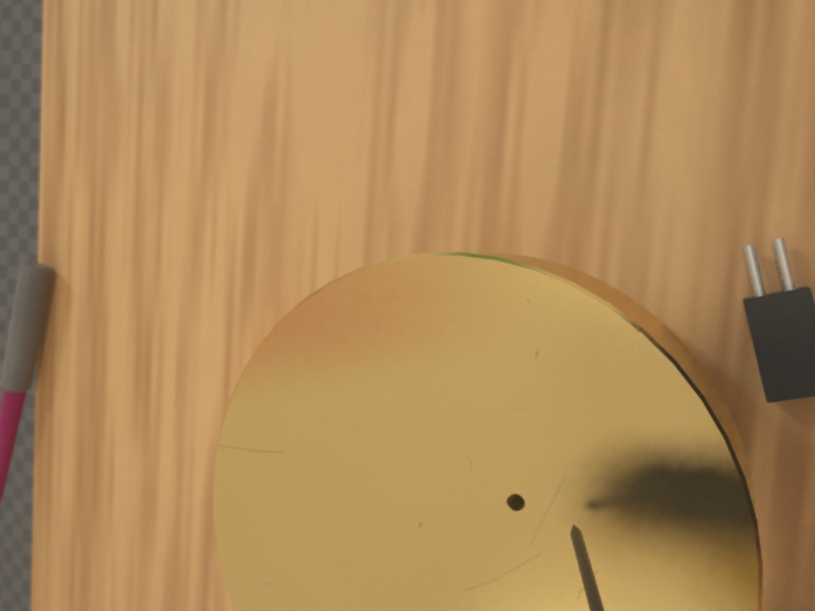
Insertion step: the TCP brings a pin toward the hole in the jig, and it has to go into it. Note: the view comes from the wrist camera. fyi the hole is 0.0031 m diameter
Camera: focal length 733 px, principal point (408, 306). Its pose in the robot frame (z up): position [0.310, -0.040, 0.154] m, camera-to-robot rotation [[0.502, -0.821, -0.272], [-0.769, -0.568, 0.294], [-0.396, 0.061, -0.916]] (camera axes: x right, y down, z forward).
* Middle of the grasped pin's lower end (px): (573, 524)
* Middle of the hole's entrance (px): (515, 503)
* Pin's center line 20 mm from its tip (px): (593, 596)
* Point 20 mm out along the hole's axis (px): (482, 542)
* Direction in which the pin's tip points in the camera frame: [0.08, -0.22, 0.97]
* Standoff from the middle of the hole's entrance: 5 mm
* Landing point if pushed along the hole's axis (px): (578, 515)
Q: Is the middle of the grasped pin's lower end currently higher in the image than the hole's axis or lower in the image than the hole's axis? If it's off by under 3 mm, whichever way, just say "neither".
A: neither
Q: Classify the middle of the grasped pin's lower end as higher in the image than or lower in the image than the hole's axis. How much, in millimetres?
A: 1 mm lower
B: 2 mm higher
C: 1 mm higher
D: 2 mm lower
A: A
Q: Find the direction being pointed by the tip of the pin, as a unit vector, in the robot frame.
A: [-0.04, 0.35, -0.94]
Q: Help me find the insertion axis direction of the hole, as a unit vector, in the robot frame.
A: [0.00, 0.00, -1.00]
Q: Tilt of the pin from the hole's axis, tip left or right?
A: Left
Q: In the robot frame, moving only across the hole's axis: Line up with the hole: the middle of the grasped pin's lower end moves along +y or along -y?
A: +y
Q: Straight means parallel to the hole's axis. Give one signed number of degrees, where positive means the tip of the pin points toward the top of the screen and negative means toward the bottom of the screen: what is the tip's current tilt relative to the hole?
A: 9.0
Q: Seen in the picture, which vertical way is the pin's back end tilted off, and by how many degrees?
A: Down, 9.0°
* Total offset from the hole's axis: 11 mm
